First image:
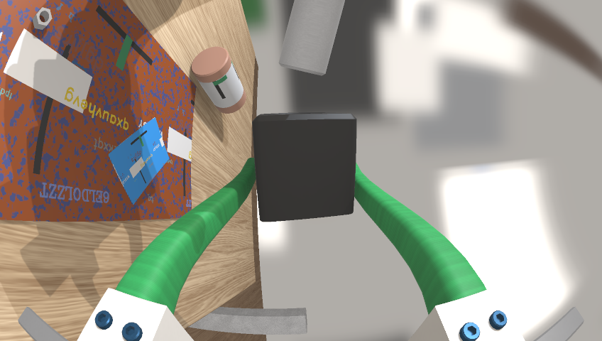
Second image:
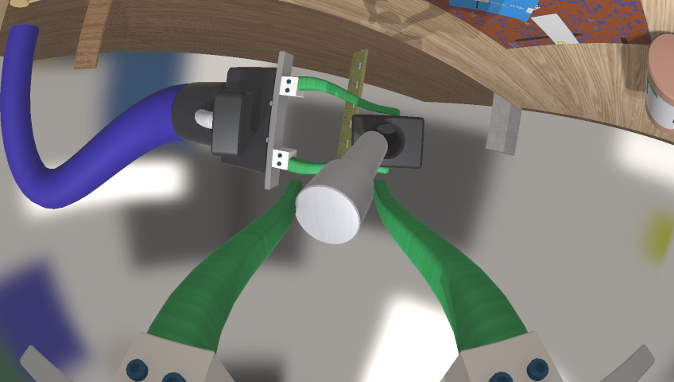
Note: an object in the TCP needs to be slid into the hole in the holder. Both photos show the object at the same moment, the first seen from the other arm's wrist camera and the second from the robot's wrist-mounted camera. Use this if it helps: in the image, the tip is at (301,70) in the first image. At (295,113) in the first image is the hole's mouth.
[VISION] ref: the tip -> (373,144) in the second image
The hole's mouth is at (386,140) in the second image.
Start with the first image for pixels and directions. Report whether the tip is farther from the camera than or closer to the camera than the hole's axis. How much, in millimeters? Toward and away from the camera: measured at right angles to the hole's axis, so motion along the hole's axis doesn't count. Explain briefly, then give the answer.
Tip at (301,70), hole at (295,113)
Gap along the axis ≈ 18.4 mm
Pushed straight in, it lands at (302,113)
Its miss has a component of 0.4 px closer to the camera
Scale that way ≈ 0.04 px/mm
Offset = 0.4 / 0.04 = 10.0 mm
Answer: 10.0 mm closer
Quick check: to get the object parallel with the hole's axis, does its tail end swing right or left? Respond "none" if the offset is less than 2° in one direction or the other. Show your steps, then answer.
Tip at (301,70)
20 mm back along its center line: (312,25)
If it were straight, that would be at (300,26)
The difference has a component of 12.2 px right
At about 2.4 px/mm, that's 12.2 / 2.4 = 5.1 mm
Its tail end leans asin(5.1 / 20) = 15° that way, so its tip points left
Answer: left
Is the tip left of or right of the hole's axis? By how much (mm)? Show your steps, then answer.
Tip at (301,70), hole at (295,113)
Gap along the axis ≈ 18.4 mm
Pushed straight in, it lands at (302,113)
Its miss has a component of 7.0 px right
Scale that way ≈ 2.26 px/mm
Offset = 7.0 / 2.26 = 3.1 mm
Answer: 3.1 mm right
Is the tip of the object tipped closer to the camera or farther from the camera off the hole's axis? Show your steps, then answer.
If it were straight, the object would be seen about 100° from end-on
It's seen about 89° from end-on
Its tail end leans 100 - 89 = 11° closer to the camera, so its tip points farther from the camera
Answer: farther
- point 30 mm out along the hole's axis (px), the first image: (293,50)
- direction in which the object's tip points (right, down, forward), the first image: [-0.23, 0.87, 0.43]
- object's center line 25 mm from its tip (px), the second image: (364,158)
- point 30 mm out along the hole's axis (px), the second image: (389,144)
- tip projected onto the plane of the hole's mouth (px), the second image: (372,142)
